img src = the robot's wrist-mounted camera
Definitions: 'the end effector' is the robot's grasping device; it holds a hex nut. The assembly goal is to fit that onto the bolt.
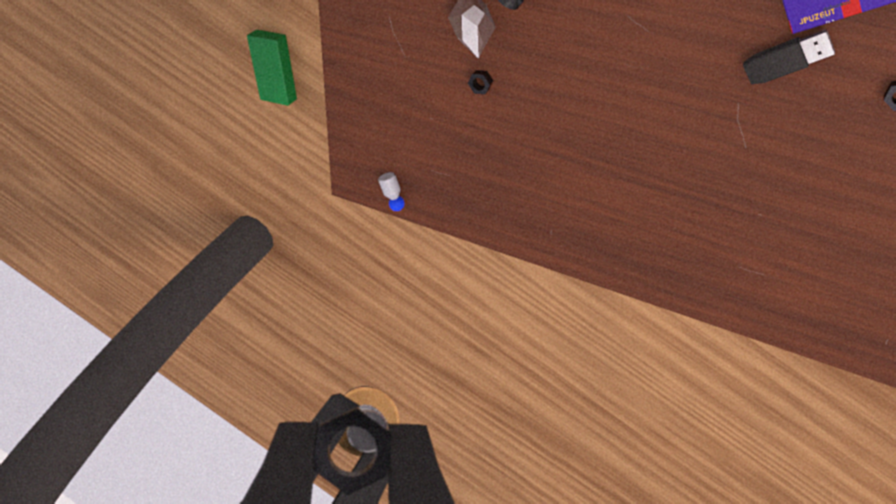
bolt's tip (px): (368, 431)
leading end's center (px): (352, 448)
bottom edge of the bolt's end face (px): (367, 452)
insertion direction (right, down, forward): [-0.12, 0.18, 0.98]
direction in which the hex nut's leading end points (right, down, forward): [-0.12, 0.18, 0.98]
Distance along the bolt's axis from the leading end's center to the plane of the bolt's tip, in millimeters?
Can't tell exactly from nearly end-on: roughly 0 to 8 mm. A side view would settle it.
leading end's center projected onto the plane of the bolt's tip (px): (352, 447)
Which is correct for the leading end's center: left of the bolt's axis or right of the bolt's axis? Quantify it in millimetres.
left, 2.8 mm
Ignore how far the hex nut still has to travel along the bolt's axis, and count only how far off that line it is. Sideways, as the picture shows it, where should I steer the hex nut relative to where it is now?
Further right
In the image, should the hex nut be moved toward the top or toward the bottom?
Top
